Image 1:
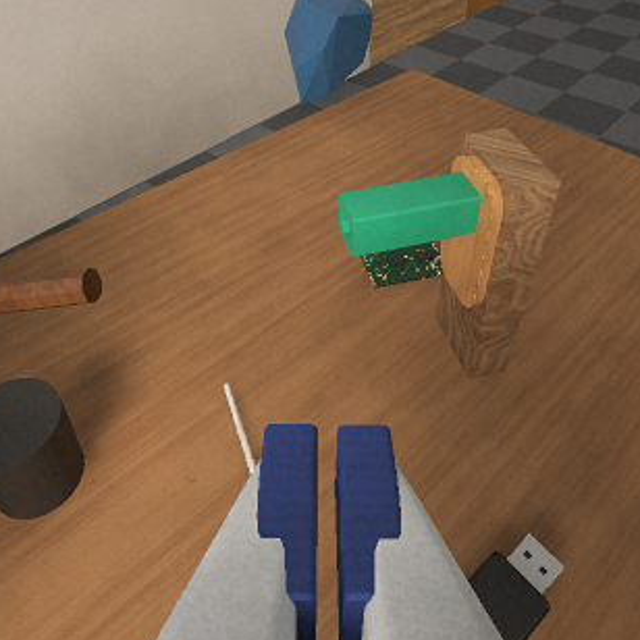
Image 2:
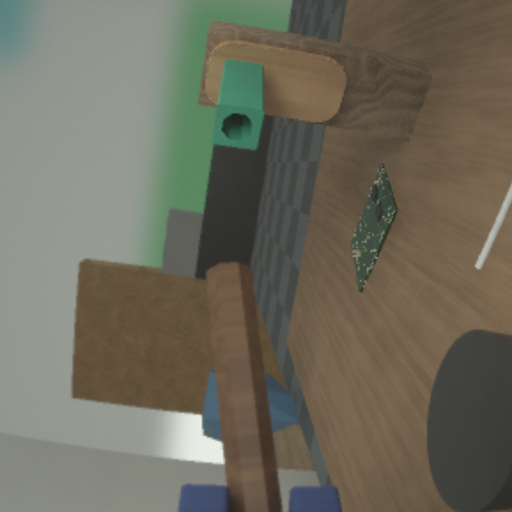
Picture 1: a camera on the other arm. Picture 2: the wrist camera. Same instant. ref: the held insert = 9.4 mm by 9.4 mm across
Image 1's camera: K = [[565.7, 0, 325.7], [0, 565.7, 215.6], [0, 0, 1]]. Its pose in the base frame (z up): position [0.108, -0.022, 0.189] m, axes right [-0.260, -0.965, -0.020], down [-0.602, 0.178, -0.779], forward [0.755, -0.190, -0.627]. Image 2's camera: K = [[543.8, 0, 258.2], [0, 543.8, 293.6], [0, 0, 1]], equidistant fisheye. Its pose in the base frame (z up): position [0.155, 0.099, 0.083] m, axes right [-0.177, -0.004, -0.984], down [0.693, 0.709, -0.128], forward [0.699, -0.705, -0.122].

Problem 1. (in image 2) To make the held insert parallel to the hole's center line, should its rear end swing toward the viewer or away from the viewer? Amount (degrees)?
18° toward
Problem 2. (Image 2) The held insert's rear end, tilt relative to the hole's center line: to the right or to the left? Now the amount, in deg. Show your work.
Tip at (228, 273)
30 mm back along its center line: (243, 411)
If it were straight, that would be at (221, 391)
The difference has a component of 24.7 px to the right
At about 5.48 px/mm, that's 24.7 / 5.48 = 4.5 mm
Its rear end leans asin(4.5 / 30) = 9° that way, so its tip points to the left
Final answer: 9° right
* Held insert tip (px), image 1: (92, 285)
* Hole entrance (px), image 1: (345, 225)
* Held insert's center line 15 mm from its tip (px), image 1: (43, 291)
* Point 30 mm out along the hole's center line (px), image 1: (250, 243)
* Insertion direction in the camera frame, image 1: [0.97, -0.18, 0.19]
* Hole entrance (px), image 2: (237, 127)
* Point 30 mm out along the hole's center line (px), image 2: (233, 176)
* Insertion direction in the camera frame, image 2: [0.00, -0.71, 0.70]
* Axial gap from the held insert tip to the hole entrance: 75.7 mm
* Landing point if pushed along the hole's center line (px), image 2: (239, 113)
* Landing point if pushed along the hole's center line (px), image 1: (350, 235)
